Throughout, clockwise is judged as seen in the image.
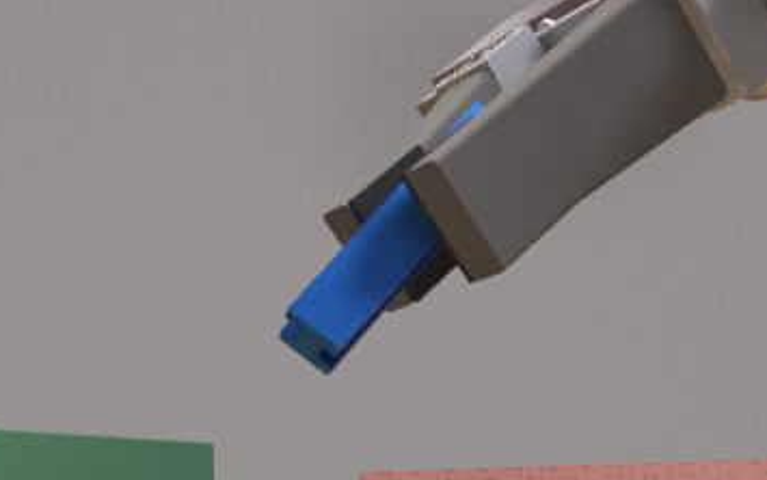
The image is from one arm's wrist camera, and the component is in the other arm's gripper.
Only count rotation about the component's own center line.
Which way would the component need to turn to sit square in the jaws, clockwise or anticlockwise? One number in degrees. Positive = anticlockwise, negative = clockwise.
-26
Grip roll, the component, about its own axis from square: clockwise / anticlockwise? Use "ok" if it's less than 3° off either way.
anticlockwise
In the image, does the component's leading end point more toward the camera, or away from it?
toward
